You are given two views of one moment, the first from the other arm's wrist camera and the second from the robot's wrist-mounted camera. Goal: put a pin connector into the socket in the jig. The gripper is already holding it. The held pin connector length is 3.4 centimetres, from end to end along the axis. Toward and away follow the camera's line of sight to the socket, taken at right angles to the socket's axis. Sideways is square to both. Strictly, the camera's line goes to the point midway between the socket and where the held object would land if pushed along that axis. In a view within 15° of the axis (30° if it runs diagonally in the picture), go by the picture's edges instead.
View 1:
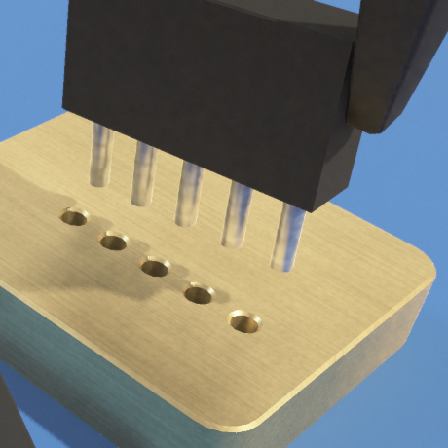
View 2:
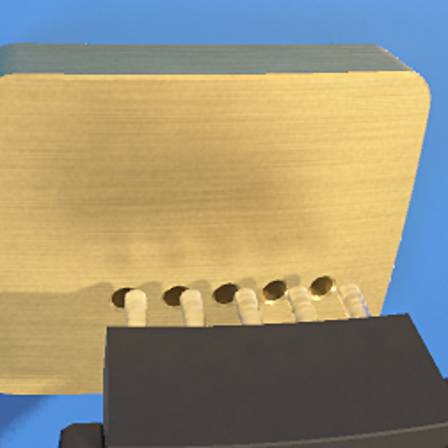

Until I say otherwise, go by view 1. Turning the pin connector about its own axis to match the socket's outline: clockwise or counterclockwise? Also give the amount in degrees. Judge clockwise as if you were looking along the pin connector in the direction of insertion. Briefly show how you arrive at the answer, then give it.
Across its leading end, its midline runs from (91, 178) to (290, 270)
Matched to the socket, that would run from (92, 177) to (289, 271)
So it's rolled about 1° counterclockwise
Answer: Clockwise, 1 degree

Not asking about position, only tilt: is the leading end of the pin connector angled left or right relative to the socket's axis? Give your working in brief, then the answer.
Leading end at (184, 221)
30 mm back along its center line: (215, 19)
If it were straight, that would be at (234, 26)
The difference has a component of 19.4 px left
At about 8.02 px/mm, that's 19.4 / 8.02 = 2.4 mm
Its back end leans asin(2.4 / 30) = 5° that way, so its leading end points right
Answer: Right

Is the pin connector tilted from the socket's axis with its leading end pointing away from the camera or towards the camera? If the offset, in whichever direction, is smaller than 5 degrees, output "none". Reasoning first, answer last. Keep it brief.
Leading end at (184, 221)
30 mm back along its center line: (215, 19)
If it were straight, that would be at (234, 26)
The difference has a component of 3.8 px away from the camera
At about 3.31 px/mm, that's 3.8 / 3.31 = 1.1 mm
Its back end leans asin(1.1 / 30) = 2° that way, so its leading end points towards the camera
Answer: none

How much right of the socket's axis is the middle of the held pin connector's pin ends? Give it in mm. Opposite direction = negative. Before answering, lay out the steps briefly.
Leading end at (184, 221), socket at (155, 266)
Gap along the axis ≈ 6.3 mm
Pushed straight in, it lands at (176, 256)
Its miss has a component of 17.7 px right
Scale that way ≈ 6.85 px/mm
Offset = 17.7 / 6.85 = 2.6 mm
Answer: 2.6

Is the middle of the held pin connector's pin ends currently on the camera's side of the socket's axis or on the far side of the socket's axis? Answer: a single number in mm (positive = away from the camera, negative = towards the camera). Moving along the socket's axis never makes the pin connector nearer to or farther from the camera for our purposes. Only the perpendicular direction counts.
3.5
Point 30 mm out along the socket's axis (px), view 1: (199, 80)
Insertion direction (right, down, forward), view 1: [-0.08, 0.74, 0.67]
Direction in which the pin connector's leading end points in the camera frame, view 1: [-0.01, 0.78, 0.63]
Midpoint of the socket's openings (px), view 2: (227, 295)
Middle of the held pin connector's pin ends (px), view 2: (244, 296)
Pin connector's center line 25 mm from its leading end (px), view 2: (276, 414)
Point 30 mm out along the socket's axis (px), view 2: (280, 429)
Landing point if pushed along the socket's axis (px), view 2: (234, 272)
